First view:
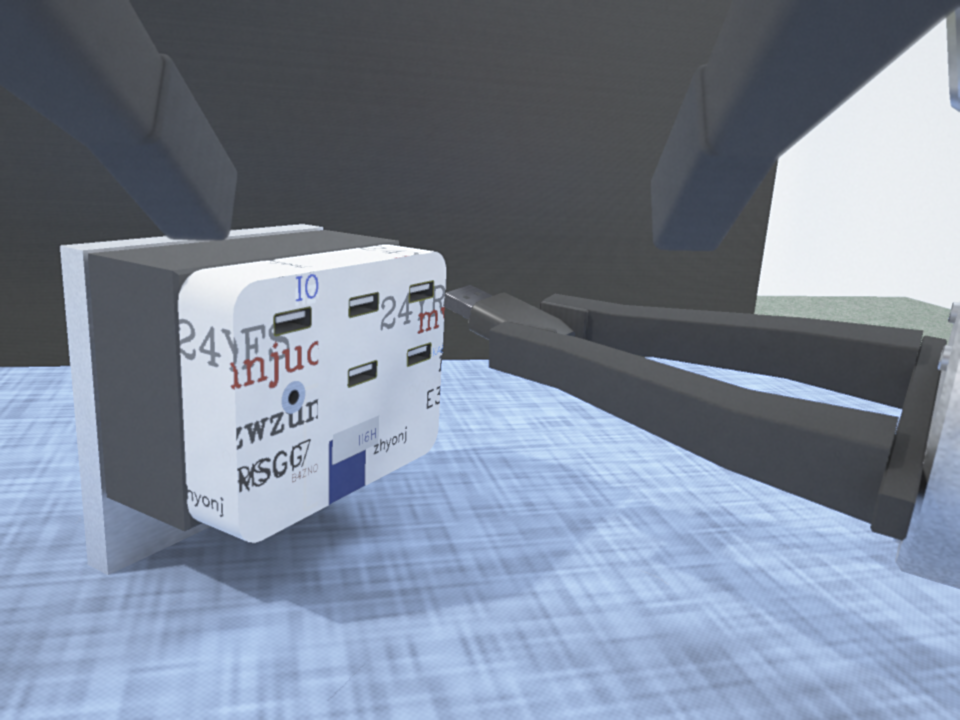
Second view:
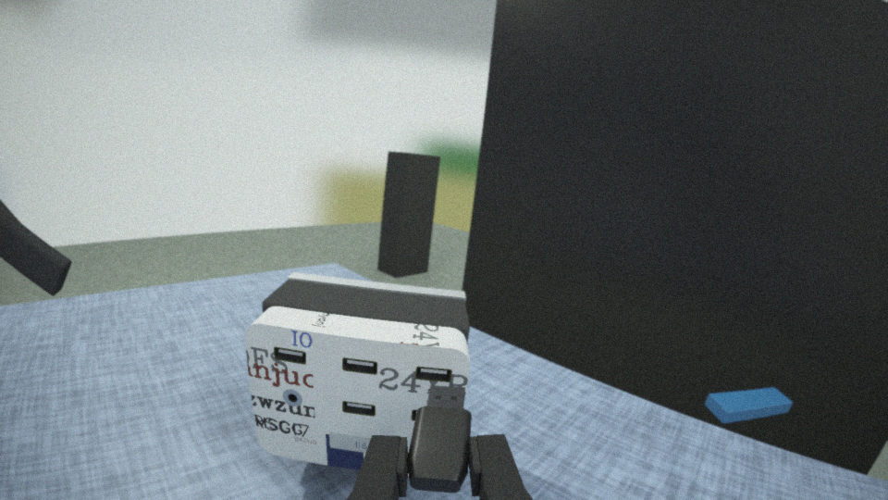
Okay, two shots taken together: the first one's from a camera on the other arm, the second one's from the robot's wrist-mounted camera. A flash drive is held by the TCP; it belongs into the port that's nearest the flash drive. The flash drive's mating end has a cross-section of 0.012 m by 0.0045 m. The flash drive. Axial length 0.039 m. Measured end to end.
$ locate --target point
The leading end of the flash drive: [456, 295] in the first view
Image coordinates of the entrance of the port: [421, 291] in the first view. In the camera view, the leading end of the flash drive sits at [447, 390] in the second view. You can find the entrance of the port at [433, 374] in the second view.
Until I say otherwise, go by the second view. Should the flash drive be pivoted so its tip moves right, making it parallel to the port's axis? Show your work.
Tip at [447, 390]
30 mm back along its center line: [438, 461]
If it were straight, that would be at [450, 447]
The difference has a component of 13.1 px left
At about 3.5 px/mm, that's 13.1 / 3.5 = 3.7 mm
Its back end leans asin(3.7 / 30) = 7° that way, so its tip points right
Final answer: no
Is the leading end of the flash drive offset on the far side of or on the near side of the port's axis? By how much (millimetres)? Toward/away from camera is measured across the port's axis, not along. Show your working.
The second view: tip at [447, 390], port at [433, 374]
The first view: tip at [456, 295], port at [421, 291]
Let g be the gap along the axis, d the offset away from the second view's camera, and s the offset to the right in the second view
s ≈ 4.9 mm
In the second view it looks 5.6 mm out along the axis: 0.52 g + 0.85 d - 0.03 s = 5.6
In the first view it looks 10.5 mm out along the axis: 0.83 g + 0.2 d + 0.52 s = 10.5
Solving: g = 9.3 mm, d = 1.1 mm
Final answer: far side, 1.1 mm
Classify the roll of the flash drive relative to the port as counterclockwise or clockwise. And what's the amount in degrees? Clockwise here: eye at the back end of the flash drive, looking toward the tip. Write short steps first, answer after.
Across its tip, its midline runs from [430, 389] to [465, 391]
Matched to the port, that would run from [430, 387] to [464, 392]
So it's rolled about 7° counterclockwise
Final answer: counterclockwise, 7 deg
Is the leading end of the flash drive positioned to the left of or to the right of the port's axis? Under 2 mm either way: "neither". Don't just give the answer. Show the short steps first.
Tip at [447, 390], port at [433, 374]
Gap along the axis ≈ 9.4 mm
Pushed straight in, it lands at [446, 376]
Its miss has a component of 13.3 px right
Scale that way ≈ 2.73 px/mm
Offset = 13.3 / 2.73 = 4.9 mm
Final answer: right
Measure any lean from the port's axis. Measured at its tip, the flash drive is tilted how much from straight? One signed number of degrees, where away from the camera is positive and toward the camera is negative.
-12°
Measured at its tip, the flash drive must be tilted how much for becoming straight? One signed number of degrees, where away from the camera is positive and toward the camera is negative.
+12°
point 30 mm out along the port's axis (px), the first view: [507, 307]
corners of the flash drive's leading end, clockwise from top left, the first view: [444, 292], [470, 284], [467, 297], [442, 306]
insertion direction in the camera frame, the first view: [-0.86, -0.19, 0.48]
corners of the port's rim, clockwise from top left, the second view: [417, 367], [451, 370], [449, 381], [416, 378]
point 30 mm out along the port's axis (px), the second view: [433, 425]
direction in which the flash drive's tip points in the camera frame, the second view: [0.10, -0.43, 0.90]
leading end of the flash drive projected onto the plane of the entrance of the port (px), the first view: [431, 290]
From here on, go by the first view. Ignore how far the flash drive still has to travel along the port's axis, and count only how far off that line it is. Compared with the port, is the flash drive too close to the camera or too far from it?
Too far
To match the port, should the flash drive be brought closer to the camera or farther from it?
Closer
